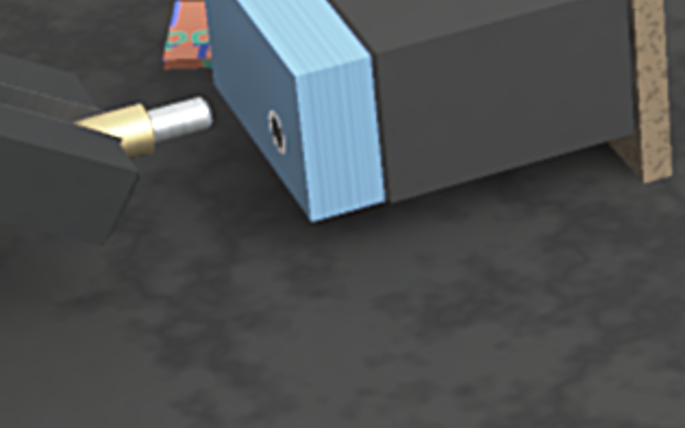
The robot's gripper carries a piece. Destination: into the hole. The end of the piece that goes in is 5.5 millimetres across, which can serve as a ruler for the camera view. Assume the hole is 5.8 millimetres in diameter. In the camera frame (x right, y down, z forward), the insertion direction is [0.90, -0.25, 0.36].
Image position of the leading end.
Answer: [207, 112]

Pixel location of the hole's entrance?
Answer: [277, 132]

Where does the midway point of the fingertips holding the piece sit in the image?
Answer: [97, 160]

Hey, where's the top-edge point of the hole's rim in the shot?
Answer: [272, 116]

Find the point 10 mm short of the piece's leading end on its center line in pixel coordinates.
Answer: [151, 127]

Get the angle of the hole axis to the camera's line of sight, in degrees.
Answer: 76

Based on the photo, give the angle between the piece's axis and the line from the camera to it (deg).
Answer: 77

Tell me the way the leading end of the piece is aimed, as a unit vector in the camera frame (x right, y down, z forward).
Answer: [0.90, -0.25, 0.36]

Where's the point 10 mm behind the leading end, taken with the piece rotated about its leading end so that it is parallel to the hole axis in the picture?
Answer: [151, 127]

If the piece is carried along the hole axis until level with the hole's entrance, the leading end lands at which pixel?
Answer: [269, 95]

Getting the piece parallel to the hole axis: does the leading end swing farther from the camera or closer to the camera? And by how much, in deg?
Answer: 0 degrees

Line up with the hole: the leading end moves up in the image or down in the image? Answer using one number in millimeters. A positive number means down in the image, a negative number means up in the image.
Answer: 6

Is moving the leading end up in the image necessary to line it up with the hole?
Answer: No

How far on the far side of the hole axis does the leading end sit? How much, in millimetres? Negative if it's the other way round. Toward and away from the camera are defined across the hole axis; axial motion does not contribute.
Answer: -2

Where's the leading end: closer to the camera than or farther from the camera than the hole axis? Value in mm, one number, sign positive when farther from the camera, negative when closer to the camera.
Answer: -2

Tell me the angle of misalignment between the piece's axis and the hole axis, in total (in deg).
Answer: 0
